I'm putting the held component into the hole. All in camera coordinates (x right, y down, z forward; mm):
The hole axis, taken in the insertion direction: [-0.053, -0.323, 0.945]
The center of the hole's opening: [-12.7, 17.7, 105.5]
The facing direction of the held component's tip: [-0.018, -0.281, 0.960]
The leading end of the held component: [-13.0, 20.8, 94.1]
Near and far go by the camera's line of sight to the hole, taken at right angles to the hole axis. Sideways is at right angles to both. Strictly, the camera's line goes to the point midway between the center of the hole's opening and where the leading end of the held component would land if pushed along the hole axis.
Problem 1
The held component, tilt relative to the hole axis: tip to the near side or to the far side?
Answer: Far side
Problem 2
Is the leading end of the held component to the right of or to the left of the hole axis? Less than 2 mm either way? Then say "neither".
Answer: neither
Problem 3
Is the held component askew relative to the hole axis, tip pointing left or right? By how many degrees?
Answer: Right, 2°
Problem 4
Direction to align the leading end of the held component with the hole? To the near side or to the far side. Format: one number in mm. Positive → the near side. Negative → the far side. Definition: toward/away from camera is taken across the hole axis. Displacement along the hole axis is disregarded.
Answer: -0.6
